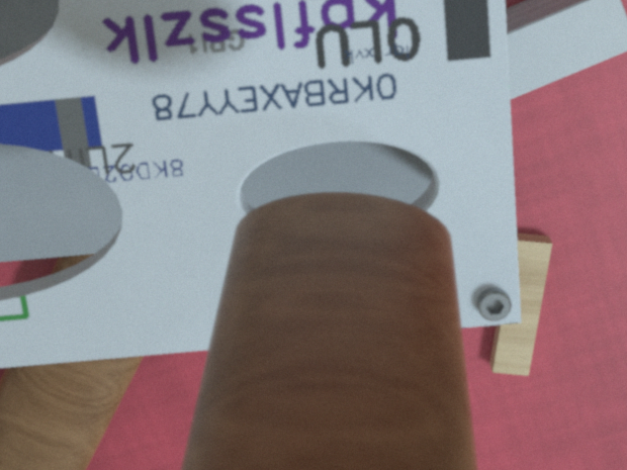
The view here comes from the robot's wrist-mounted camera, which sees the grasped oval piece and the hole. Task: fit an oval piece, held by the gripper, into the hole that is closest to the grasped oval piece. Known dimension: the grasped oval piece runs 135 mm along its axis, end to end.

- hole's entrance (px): (337, 191)
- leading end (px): (342, 239)
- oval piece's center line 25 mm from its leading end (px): (338, 317)
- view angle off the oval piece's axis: 27°
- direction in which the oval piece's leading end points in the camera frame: [0.06, -0.35, 0.94]
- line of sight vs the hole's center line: 23°
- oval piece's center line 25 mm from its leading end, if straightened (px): (348, 311)
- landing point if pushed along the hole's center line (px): (335, 144)
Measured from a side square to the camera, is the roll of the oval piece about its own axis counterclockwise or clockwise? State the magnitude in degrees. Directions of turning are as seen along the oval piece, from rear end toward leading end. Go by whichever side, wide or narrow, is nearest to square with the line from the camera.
1° counterclockwise
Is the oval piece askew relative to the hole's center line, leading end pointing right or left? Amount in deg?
4° right
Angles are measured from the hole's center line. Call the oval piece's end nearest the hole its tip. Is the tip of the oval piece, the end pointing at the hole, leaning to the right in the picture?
Yes
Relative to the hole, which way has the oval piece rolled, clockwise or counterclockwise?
clockwise
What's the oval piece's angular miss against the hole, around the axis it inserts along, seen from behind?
6 degrees clockwise
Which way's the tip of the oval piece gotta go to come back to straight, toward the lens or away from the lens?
Away
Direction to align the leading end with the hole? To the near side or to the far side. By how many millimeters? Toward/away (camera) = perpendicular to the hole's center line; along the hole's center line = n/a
10.0 mm to the far side
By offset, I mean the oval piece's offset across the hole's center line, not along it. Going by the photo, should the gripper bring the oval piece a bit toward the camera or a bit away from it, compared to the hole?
A bit away from the camera, 10.0 mm.
